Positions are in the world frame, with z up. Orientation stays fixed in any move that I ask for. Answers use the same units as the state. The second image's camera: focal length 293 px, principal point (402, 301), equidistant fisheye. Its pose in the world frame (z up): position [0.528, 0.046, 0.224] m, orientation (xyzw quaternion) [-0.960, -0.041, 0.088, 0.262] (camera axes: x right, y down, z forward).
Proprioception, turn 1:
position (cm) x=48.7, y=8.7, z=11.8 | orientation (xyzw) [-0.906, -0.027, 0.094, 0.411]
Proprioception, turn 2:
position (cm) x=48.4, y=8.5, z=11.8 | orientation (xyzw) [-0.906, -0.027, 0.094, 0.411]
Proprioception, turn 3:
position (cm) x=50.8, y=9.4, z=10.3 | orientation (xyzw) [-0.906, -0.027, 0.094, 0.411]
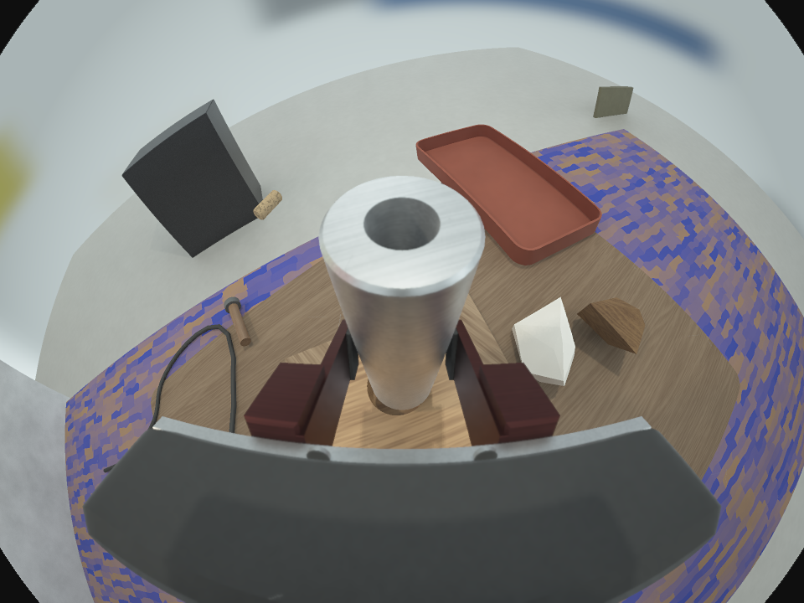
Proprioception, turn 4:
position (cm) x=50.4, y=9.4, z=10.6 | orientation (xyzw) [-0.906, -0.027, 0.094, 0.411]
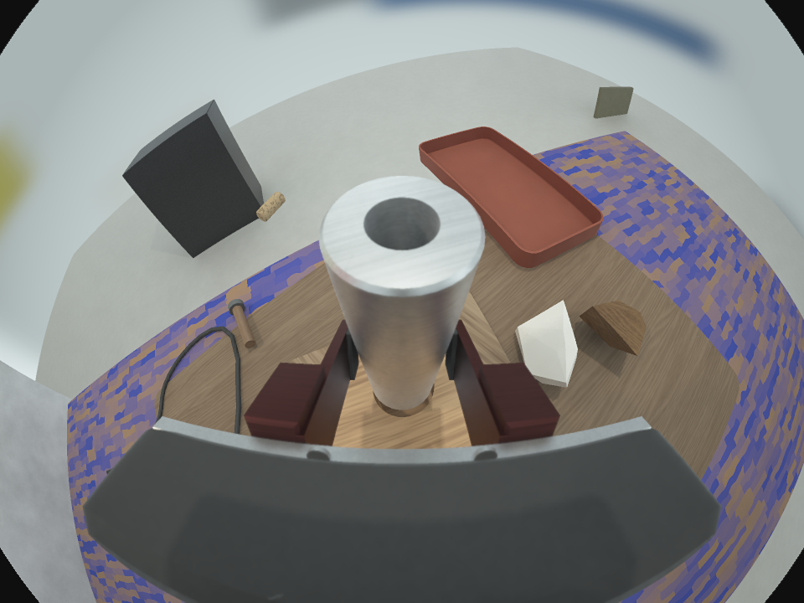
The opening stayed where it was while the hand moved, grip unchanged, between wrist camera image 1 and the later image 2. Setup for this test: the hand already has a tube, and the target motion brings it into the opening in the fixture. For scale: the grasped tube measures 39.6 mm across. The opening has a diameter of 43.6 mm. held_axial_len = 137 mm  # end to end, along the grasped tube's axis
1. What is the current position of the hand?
x=50.4, y=9.4, z=10.6

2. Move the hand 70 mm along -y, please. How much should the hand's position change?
x=0.0, y=-7.0, z=0.0

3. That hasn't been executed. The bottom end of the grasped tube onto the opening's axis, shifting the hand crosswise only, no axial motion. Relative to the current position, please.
x=-0.2, y=0.0, z=0.0

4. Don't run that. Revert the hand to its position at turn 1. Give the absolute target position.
x=48.7, y=8.7, z=11.8
